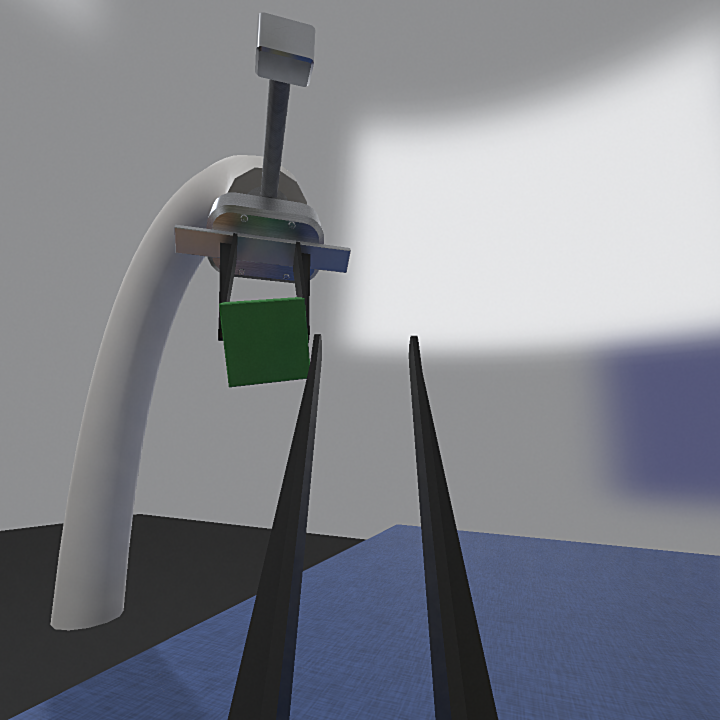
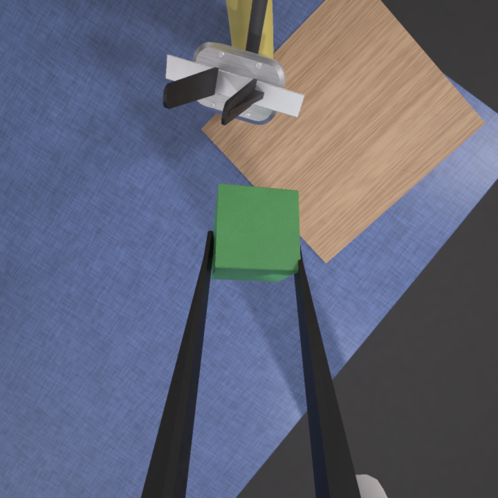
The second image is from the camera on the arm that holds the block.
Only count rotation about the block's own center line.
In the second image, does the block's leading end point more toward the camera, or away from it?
Away

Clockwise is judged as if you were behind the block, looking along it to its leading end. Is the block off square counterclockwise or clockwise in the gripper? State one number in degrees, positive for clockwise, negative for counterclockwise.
10
